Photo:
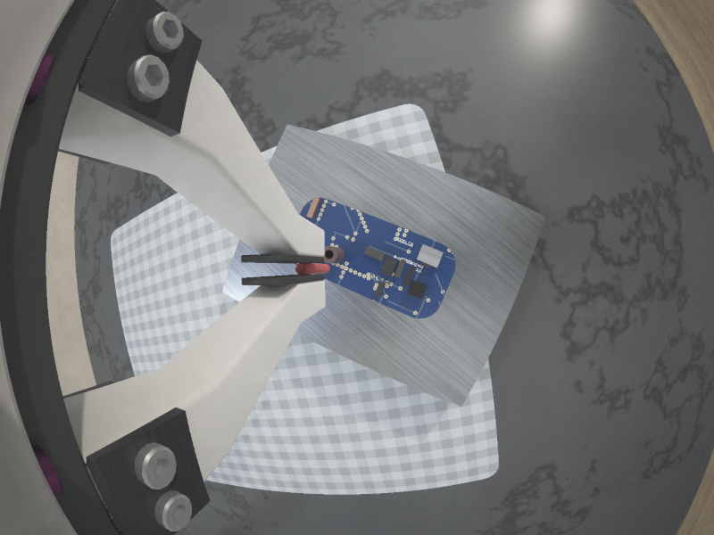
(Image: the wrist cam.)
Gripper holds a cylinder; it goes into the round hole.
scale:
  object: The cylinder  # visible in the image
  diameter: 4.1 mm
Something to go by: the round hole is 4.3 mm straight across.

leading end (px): (325, 268)
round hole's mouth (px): (329, 254)
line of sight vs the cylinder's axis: 13.3 degrees
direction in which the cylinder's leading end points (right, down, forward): [0.13, 0.00, 0.99]
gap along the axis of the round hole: 5.7 mm
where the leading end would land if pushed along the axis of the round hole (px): (329, 268)
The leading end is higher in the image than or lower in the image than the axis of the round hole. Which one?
lower
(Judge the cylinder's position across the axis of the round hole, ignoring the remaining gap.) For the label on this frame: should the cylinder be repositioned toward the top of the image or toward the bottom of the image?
Top
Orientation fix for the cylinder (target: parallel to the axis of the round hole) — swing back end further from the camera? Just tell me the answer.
yes
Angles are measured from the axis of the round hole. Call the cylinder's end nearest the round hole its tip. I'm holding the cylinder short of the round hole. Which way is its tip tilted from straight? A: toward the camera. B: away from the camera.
B
